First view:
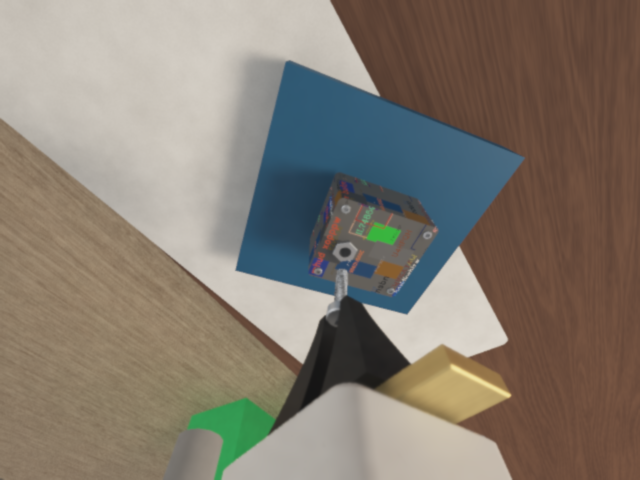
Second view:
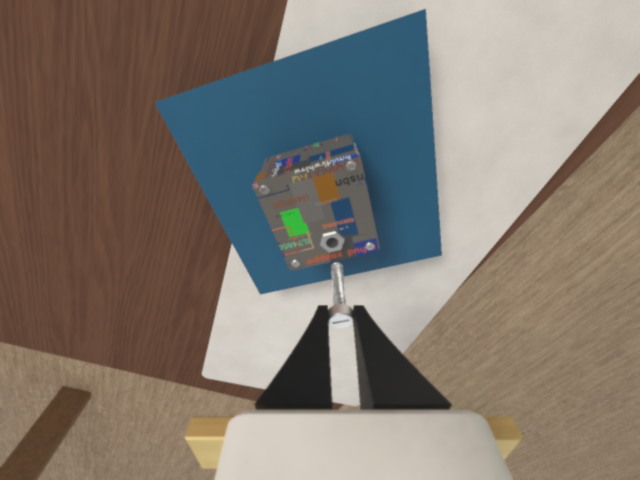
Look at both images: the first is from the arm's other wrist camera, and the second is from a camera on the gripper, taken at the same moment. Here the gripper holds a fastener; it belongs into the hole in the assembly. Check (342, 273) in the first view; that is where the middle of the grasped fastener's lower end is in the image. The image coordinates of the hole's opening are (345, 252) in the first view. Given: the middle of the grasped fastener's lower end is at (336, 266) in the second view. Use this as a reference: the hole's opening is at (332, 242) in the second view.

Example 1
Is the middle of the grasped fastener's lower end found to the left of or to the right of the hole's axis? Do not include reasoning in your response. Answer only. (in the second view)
Right
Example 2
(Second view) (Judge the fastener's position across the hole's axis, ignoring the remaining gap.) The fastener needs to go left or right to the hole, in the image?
Left
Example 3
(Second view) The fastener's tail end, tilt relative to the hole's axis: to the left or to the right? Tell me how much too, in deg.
0°
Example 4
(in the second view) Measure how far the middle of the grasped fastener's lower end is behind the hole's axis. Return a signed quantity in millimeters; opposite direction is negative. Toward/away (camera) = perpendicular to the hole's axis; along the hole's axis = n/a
+2.4
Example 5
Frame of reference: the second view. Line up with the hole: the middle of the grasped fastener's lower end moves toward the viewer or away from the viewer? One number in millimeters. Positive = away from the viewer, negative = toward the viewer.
-2.4
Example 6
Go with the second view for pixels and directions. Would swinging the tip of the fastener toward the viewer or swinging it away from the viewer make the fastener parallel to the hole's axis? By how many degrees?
7° away
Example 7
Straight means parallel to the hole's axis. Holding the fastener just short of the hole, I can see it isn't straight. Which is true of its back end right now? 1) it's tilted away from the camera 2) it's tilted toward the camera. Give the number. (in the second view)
1
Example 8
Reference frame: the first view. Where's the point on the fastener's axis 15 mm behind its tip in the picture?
(340, 291)
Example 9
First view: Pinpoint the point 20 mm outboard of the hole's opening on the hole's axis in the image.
(347, 274)
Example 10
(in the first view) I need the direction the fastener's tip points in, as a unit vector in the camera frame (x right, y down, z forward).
[0.11, -0.49, 0.86]
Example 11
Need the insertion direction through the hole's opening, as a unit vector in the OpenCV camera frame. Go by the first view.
[0.00, -0.55, 0.83]
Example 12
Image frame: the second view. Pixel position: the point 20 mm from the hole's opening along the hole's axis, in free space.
(333, 264)
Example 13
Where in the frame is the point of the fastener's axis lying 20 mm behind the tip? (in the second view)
(339, 296)
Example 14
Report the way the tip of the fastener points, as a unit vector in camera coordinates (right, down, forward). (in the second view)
[-0.01, -0.65, 0.76]
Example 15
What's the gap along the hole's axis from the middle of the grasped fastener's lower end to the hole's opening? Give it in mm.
18.5 mm
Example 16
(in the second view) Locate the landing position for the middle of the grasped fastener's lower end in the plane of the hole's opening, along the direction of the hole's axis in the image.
(335, 246)
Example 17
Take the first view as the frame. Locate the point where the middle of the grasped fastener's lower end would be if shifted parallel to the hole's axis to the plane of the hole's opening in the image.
(340, 252)
